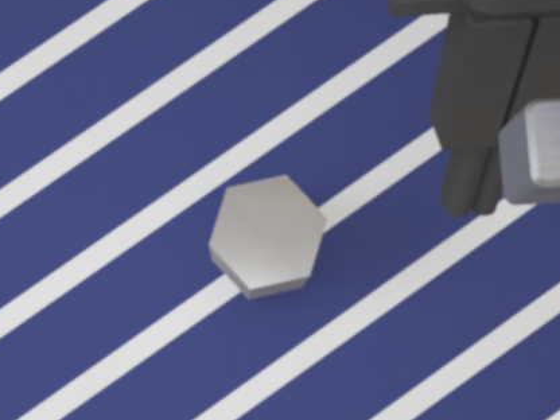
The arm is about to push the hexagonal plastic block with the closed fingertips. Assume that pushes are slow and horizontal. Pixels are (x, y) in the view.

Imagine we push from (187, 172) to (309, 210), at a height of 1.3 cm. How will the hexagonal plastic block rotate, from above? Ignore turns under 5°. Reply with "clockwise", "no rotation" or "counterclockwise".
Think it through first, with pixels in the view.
In the view, it goes mostly right.
The center of mass is at (266, 240).
The push's line passes above the center of mass.
Pushing right, above the center of mass, turns it clockwise.
Answer: clockwise
